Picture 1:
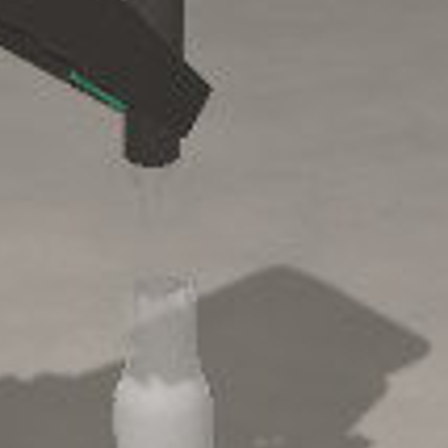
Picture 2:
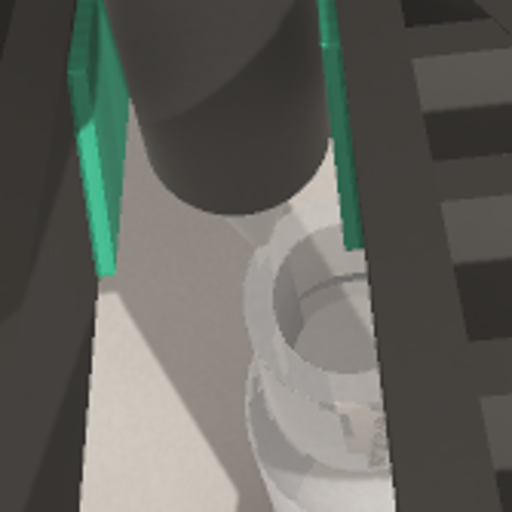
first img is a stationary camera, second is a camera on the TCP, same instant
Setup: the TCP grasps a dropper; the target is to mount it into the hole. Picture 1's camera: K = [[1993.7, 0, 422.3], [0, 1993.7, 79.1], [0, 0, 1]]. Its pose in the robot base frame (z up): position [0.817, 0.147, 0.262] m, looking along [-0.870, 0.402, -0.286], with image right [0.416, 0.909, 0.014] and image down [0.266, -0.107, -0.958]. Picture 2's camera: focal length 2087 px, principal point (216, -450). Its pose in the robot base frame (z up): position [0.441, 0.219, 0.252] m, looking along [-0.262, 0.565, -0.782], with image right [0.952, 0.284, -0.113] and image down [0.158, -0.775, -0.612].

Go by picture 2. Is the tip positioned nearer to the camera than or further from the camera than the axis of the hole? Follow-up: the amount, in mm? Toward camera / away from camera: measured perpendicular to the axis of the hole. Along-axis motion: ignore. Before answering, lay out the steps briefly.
Picture 2: tip at (258, 234), hole at (347, 297)
Picture 1: tip at (149, 232), hole at (159, 284)
Let g be the gap along the axis, d the offset away from picture 2's camera, and s the offset to the right in picture 2
s ≈ -5.4 mm
In picture 2 it looks 5.5 mm out along the axis: 0.32 g + 0.95 d + 0.05 s = 5.5
In picture 1 it looks 11.7 mm out along the axis: 0.92 g + 0.27 d - 0.27 s = 11.7
Solving: g = 10.4 mm, d = 2.6 mm
Answer: Further, 2.6 mm

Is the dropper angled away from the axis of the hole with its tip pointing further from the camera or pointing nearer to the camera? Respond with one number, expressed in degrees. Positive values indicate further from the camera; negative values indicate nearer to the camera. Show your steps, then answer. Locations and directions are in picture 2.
Tip at (258, 234)
30 mm back along its center line: (220, 42)
If it were straight, that would be at (212, 63)
The difference has a component of 18.9 px further from the camera
At about 14.8 px/mm, that's 18.9 / 14.8 = 1.3 mm
Its top leans asin(1.3 / 30) = 2° that way, so its tip points nearer to the camera
Answer: -2

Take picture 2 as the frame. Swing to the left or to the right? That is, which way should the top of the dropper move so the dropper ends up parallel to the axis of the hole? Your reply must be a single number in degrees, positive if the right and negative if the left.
-2
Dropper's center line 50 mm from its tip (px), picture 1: (155, 16)
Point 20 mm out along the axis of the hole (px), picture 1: (157, 200)
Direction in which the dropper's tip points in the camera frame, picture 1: [-0.06, 0.96, 0.27]
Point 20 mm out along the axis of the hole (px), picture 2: (328, 201)
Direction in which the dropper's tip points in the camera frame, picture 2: [0.09, 0.65, 0.75]
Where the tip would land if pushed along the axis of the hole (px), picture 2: (271, 281)
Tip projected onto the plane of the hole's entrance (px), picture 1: (150, 275)

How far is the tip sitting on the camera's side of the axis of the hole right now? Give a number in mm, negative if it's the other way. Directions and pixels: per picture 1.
-5.6

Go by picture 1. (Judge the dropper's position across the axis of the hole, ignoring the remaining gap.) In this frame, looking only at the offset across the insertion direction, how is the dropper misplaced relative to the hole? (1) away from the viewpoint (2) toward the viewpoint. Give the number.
1
